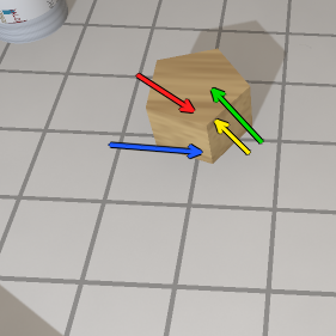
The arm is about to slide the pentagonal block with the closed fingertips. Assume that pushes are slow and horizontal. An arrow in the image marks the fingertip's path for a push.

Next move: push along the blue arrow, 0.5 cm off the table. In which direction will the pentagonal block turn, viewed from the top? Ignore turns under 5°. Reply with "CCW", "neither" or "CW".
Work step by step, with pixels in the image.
The push goes from (111, 144) to (199, 152).
In the image, it goes mostly right.
The center of mass is at (199, 105). Projected to the push's height, it's at (201, 118).
The push's line passes below the center of mass.
Pushing right, below the center of mass, turns it counterclockwise.
Answer: CCW
